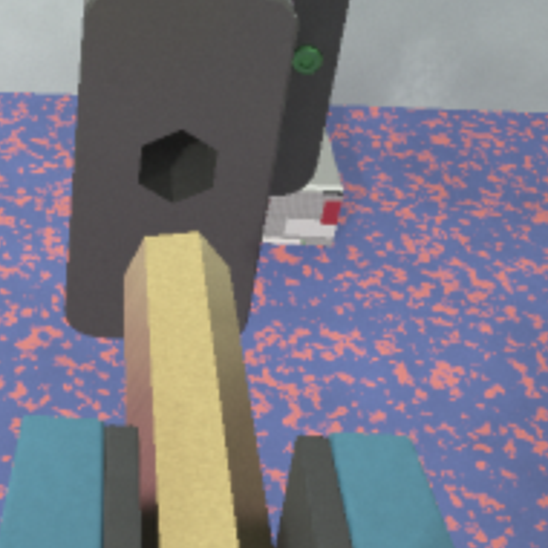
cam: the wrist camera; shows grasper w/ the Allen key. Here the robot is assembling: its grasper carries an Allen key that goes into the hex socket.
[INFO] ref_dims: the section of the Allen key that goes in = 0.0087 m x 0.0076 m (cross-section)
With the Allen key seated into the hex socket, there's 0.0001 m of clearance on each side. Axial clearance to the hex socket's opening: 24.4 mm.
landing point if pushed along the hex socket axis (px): [165, 127]
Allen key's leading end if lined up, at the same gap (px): [190, 314]
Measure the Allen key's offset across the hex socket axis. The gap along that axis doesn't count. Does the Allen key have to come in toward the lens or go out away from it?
out
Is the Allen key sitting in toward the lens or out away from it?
in
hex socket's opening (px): [177, 167]
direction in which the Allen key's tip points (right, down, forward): [0.03, -0.50, 0.87]
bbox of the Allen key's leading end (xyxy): [132, 234, 218, 302]
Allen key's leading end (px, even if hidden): [175, 269]
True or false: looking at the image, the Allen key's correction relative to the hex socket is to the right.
True
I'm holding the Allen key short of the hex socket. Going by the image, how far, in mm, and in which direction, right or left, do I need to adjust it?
0.9 mm, right
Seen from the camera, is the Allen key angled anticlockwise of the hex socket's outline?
No
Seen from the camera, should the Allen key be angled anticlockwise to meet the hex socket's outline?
Yes
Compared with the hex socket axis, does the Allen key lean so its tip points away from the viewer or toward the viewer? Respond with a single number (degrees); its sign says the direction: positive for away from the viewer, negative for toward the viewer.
+1
